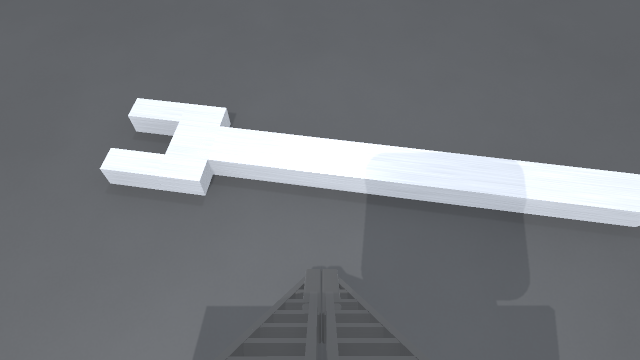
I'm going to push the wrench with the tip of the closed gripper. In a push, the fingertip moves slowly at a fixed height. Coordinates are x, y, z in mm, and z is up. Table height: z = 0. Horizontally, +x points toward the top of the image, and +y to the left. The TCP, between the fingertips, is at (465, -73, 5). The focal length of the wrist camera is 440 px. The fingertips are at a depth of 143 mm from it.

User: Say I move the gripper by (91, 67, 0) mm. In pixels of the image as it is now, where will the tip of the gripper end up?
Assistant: (169, 85)

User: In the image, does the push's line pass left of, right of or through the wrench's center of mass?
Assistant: Left of it

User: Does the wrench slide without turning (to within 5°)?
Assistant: No.

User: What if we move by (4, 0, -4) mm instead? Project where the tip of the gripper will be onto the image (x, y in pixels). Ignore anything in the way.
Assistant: (321, 274)
